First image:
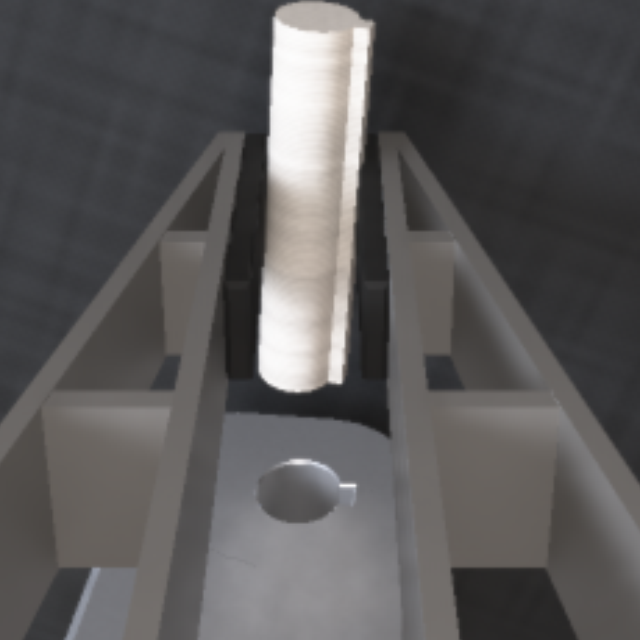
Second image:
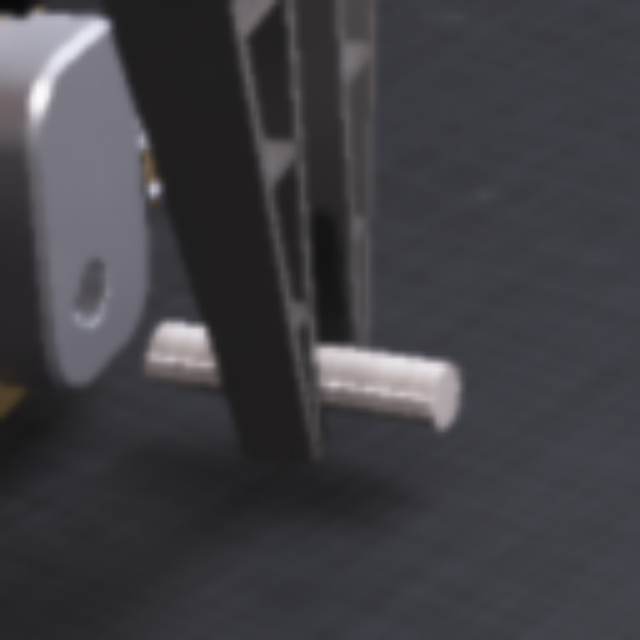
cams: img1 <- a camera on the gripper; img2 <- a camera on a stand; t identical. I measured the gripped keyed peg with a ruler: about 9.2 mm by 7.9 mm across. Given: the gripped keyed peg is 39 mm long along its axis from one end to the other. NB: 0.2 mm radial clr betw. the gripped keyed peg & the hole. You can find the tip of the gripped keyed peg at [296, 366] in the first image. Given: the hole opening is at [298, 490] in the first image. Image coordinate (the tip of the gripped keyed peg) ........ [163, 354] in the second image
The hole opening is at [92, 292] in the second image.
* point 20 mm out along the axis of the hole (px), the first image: [296, 322]
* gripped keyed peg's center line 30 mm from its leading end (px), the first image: [312, 107]
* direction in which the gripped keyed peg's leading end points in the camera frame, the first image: [-0.06, 0.93, 0.37]
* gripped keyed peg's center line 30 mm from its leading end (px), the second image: [377, 386]
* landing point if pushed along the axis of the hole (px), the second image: [102, 347]
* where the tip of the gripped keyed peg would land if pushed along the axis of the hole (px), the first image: [297, 433]

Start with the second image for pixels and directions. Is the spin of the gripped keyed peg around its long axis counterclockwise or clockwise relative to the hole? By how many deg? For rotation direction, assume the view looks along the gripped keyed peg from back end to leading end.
clockwise, 10°

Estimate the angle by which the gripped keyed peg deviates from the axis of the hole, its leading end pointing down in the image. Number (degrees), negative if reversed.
-1

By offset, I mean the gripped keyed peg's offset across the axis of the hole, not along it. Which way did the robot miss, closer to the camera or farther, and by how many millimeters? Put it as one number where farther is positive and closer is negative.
+5.1 mm

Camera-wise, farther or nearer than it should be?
Farther

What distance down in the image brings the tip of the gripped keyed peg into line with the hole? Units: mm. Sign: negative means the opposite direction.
-6.8

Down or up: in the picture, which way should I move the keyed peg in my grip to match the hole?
up

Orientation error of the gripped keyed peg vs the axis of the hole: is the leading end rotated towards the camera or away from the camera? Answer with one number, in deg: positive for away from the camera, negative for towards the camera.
3

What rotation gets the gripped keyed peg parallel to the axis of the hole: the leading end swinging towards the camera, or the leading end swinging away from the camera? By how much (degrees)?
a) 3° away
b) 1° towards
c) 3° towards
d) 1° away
c
